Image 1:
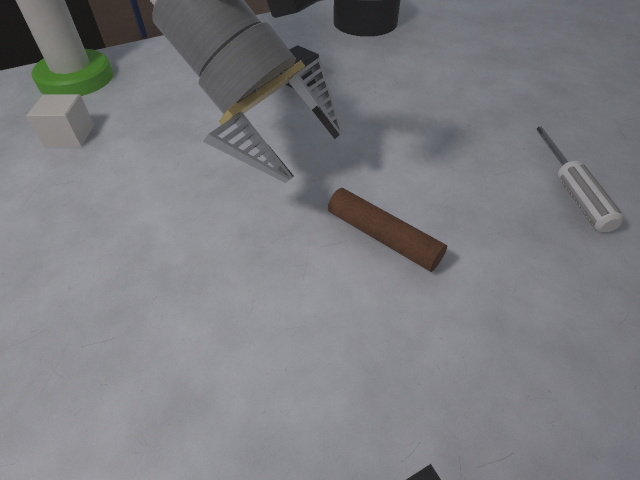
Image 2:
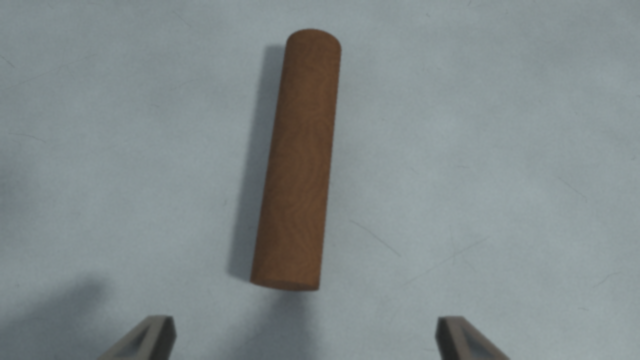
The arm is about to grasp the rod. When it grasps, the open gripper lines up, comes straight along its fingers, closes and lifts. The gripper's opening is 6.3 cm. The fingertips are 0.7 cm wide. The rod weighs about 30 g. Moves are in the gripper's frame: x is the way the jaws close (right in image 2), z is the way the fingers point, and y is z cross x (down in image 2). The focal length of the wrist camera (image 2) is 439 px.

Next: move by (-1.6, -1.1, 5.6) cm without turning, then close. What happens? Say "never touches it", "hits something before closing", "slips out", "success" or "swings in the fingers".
never touches it

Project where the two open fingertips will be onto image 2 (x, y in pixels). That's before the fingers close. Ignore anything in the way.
(170, 176) and (355, 177)
